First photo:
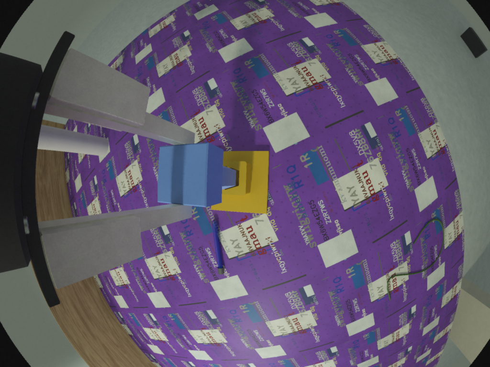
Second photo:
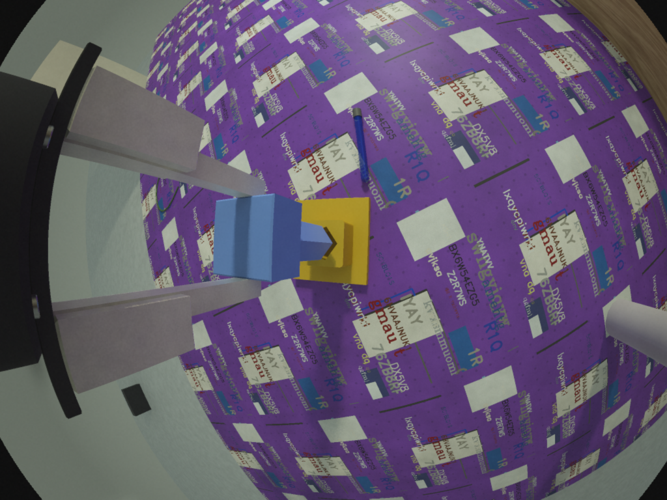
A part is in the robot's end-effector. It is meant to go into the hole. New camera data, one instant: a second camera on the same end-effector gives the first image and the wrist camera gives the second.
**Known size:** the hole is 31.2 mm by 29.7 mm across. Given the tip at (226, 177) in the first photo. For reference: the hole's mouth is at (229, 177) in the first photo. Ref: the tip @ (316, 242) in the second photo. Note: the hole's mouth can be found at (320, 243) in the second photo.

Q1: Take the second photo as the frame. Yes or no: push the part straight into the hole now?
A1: Yes. It's lined up and straight, so slide it straight in.
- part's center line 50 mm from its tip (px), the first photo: (209, 176)
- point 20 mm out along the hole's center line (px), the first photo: (223, 177)
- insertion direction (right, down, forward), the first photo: [0.20, -0.01, 0.98]
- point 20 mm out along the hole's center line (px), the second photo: (311, 242)
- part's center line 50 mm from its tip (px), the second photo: (287, 240)
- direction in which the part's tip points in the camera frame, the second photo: [0.33, 0.00, 0.94]
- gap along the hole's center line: 1.0 cm
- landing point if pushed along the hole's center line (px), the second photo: (321, 243)
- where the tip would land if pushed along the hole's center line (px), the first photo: (228, 178)
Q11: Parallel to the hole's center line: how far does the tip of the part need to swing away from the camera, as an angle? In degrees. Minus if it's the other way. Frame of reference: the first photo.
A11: 0
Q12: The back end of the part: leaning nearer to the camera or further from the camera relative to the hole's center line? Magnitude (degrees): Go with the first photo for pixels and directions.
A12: 0°
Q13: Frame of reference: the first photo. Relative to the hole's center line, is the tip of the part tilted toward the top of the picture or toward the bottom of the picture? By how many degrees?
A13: 0°
